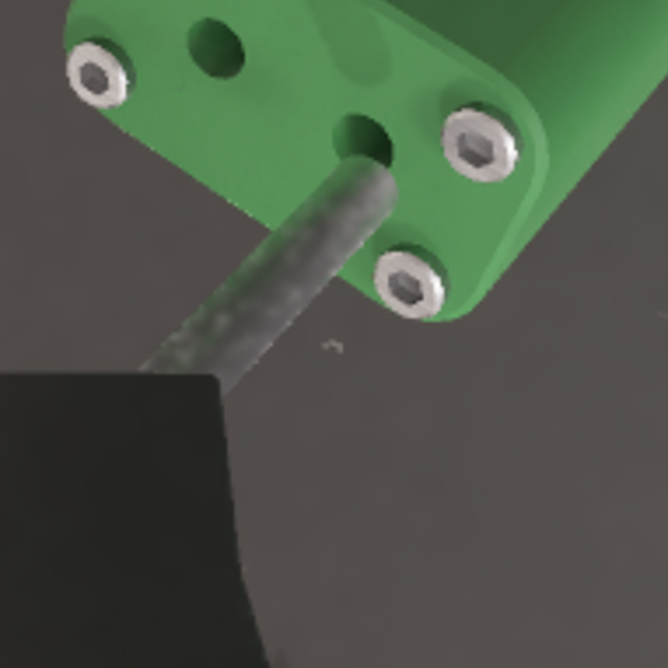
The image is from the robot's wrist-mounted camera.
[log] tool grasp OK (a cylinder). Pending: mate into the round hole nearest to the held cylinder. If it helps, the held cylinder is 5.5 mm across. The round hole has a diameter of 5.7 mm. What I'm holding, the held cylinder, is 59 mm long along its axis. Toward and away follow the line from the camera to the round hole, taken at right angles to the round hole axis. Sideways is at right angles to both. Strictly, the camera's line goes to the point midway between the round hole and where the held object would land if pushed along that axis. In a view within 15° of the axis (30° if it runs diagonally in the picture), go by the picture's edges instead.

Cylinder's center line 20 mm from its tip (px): (234, 326)

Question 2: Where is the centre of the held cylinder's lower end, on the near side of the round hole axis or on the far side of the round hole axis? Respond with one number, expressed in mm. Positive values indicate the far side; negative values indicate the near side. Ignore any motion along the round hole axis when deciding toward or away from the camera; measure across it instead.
-2.8
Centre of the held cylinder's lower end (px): (366, 186)
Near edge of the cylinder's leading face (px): (385, 168)
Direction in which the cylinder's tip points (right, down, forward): [0.56, -0.42, 0.71]
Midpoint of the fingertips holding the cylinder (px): (87, 496)
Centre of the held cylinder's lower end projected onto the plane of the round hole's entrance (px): (404, 148)
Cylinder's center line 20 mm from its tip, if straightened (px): (235, 319)

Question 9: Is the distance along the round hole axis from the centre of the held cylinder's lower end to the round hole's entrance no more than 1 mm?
No
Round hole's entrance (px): (362, 144)
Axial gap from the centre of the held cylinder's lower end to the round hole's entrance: 6.4 mm

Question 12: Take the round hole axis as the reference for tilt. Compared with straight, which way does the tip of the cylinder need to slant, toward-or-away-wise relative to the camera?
Away from the camera

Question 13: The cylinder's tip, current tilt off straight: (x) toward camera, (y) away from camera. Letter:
x
